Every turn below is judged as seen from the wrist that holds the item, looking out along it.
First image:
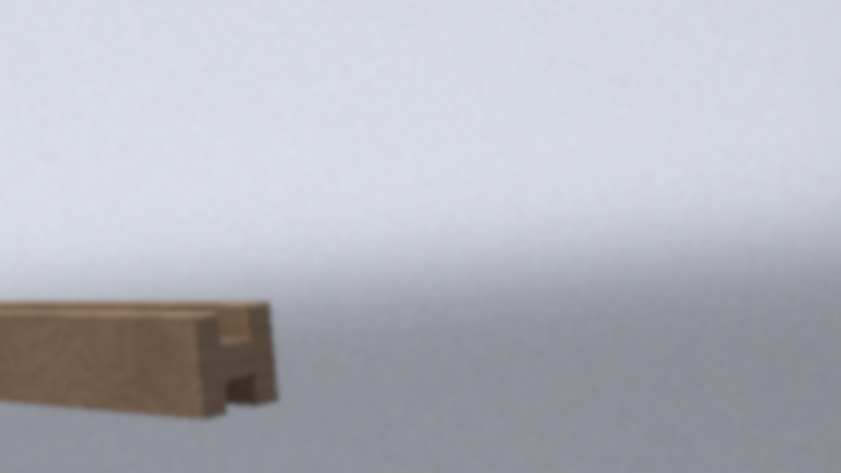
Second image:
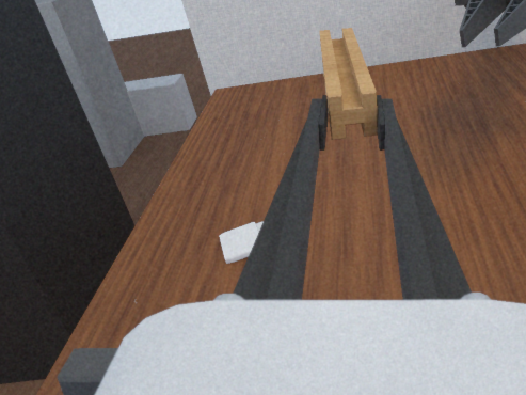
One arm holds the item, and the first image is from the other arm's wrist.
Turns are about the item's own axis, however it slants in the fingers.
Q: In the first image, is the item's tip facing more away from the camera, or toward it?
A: toward

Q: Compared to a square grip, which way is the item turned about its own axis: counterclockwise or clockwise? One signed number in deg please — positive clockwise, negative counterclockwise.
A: -4

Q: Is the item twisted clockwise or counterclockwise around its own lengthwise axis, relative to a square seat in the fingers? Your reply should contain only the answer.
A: counterclockwise
